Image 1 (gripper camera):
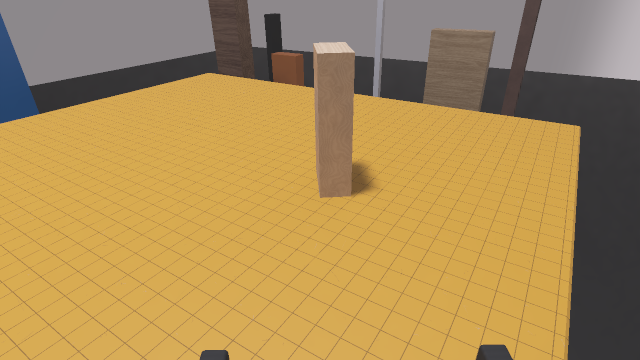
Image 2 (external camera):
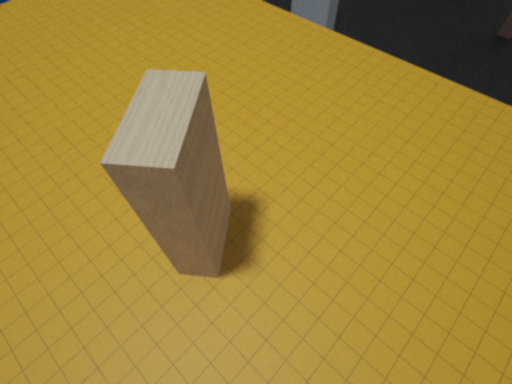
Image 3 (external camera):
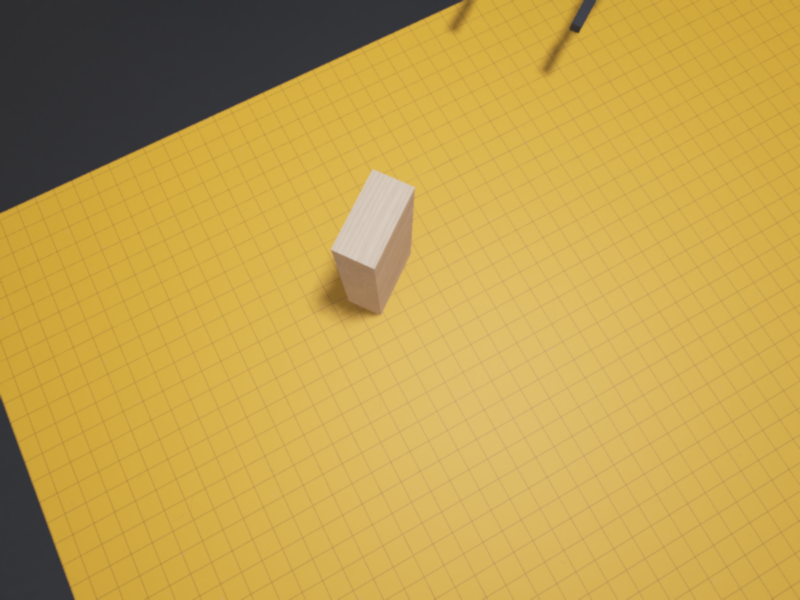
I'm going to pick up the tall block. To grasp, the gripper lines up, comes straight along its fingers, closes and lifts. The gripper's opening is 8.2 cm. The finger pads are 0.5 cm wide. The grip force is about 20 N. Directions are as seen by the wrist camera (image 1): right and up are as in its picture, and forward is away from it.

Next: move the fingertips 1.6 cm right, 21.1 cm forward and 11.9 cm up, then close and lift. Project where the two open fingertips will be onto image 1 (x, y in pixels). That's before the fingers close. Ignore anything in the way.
[305, 113] and [395, 111]

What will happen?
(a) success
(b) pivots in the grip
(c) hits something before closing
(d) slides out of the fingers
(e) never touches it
a

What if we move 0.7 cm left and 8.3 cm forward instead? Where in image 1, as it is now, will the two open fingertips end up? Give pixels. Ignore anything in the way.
[254, 284] and [401, 282]

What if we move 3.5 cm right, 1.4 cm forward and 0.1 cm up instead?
[333, 334] and [555, 330]

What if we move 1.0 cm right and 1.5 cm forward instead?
[265, 335] and [485, 331]

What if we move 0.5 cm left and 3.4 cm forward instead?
[236, 318] and [430, 314]

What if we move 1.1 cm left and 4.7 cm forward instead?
[231, 307] and [409, 303]
